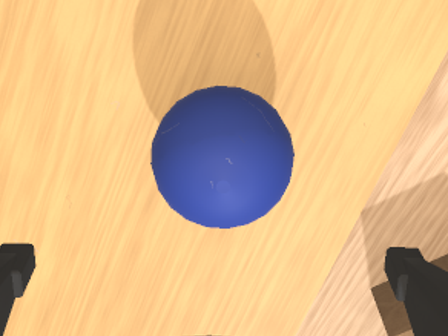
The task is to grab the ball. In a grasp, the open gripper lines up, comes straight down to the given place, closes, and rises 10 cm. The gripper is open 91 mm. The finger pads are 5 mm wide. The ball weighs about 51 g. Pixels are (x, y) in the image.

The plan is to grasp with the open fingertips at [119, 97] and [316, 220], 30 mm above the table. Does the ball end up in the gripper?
Yes.
